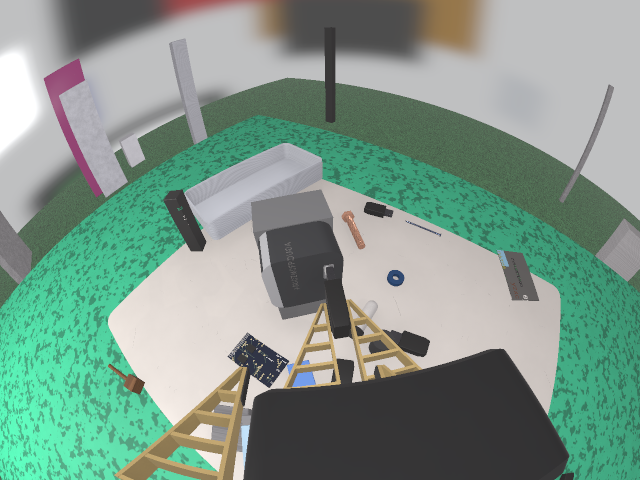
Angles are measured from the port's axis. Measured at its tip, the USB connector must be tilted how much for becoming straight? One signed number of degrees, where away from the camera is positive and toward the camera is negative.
-4°

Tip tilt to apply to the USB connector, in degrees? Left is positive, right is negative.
+6°

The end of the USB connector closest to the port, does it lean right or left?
It leans right.

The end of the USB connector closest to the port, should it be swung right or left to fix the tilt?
It should be swung left.
